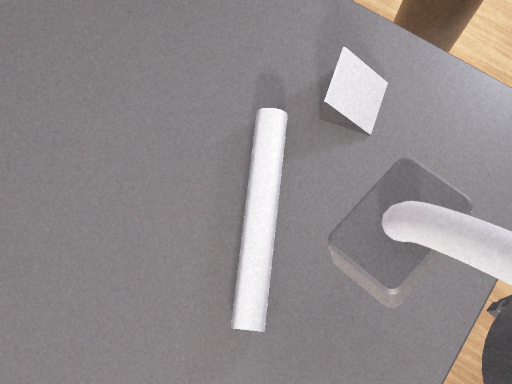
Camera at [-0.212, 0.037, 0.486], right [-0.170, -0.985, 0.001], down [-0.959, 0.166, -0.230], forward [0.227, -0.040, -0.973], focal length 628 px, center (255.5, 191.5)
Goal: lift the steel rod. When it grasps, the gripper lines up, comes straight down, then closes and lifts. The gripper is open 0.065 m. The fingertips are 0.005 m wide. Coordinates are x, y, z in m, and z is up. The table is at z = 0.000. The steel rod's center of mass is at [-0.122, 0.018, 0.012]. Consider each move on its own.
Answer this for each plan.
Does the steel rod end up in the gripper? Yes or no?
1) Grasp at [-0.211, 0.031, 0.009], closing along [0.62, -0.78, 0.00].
No
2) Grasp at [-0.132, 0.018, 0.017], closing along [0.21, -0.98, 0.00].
No
